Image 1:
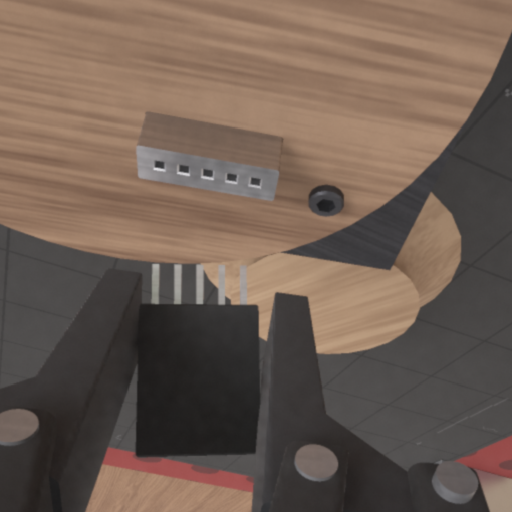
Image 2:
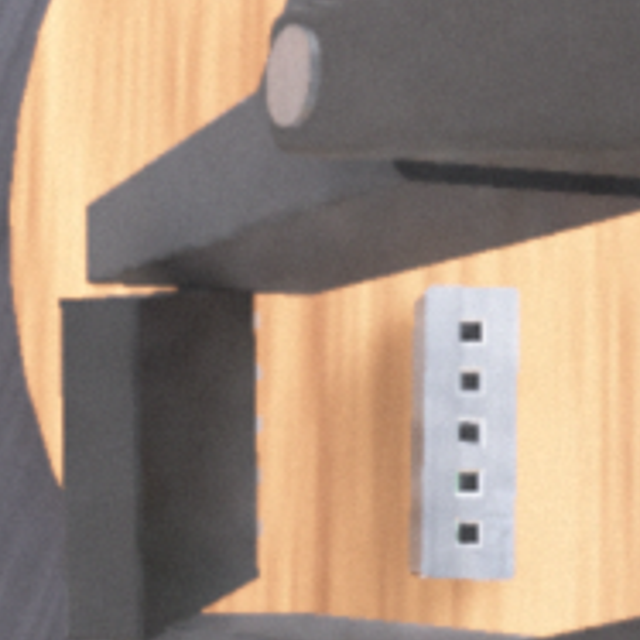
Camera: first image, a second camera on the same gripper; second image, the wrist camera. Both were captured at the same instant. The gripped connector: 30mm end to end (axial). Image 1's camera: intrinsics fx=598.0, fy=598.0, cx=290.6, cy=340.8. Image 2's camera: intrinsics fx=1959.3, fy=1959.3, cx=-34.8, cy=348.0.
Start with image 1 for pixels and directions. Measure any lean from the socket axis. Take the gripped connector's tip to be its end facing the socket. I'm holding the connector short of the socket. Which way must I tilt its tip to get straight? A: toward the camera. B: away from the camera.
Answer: B
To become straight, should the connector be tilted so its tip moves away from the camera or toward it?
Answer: It should be tilted so its tip moves away from the camera.
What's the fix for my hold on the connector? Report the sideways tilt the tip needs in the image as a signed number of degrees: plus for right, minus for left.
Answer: 9.9°
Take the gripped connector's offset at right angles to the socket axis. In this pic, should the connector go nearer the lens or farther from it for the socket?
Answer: Nearer
